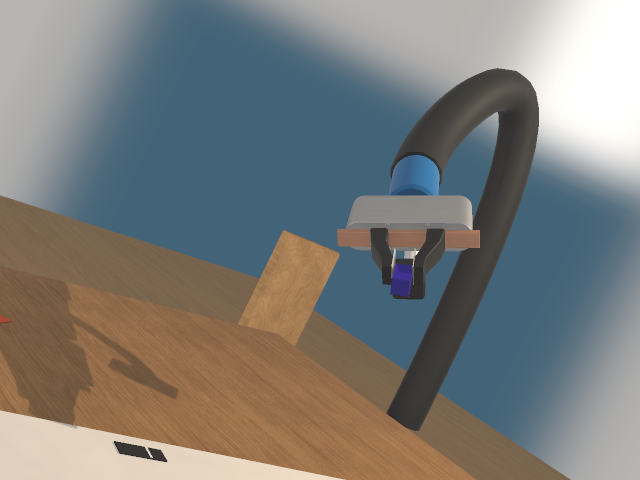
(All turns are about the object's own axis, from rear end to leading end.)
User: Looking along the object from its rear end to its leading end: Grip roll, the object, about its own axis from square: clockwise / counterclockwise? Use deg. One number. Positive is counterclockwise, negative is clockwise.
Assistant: 8
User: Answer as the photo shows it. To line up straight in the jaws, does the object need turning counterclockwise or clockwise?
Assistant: Counterclockwise
